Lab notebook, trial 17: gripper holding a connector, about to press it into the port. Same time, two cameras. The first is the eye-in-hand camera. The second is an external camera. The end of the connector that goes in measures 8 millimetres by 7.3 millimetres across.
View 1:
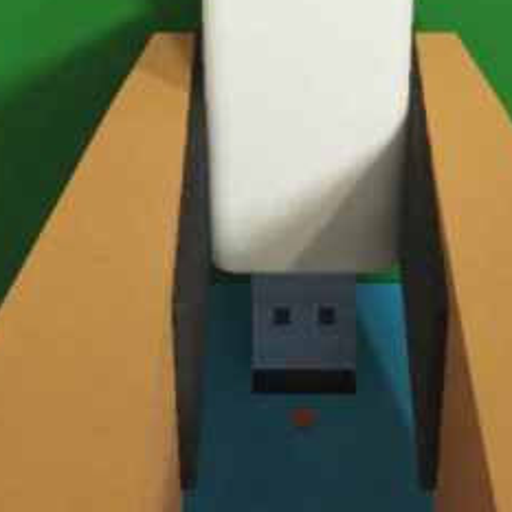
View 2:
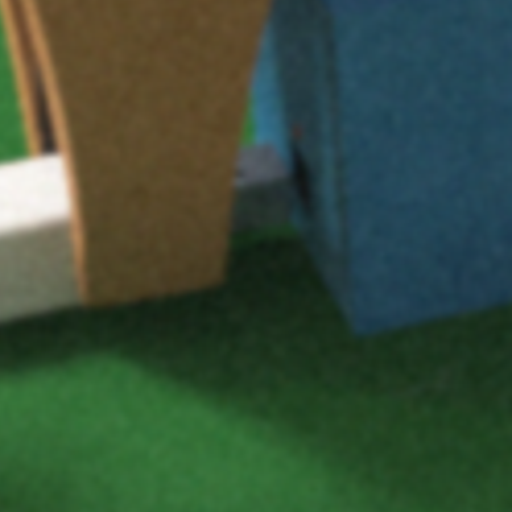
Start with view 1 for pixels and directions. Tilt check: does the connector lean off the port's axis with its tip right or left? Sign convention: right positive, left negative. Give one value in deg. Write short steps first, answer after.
Tip at [303, 339]
30 mm back along its center line: [306, 21]
If it were straight, that would be at [305, 21]
The difference has a component of 0.5 px right
At about 13.9 px/mm, that's 0.5 / 13.9 = 0.0 mm
Its back end leans asin(0.0 / 30) = 0° that way
Answer: 0
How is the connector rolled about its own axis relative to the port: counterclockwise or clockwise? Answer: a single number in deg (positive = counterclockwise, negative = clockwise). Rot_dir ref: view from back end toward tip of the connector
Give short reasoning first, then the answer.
Across its tip, its midline runs from [253, 339] to [352, 339]
Matched to the port, that would run from [253, 339] to [352, 339]
So it's rolled about 0°
Answer: 0
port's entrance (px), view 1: [303, 360]
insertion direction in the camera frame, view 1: [0.00, 0.88, 0.47]
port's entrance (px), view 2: [302, 179]
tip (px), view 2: [283, 183]
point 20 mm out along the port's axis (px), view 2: [136, 214]
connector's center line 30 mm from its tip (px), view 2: [32, 236]
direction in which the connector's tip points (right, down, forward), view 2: [0.91, -0.19, 0.37]
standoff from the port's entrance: 2.2 mm
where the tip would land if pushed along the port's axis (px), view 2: [302, 179]
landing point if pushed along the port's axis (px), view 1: [303, 360]
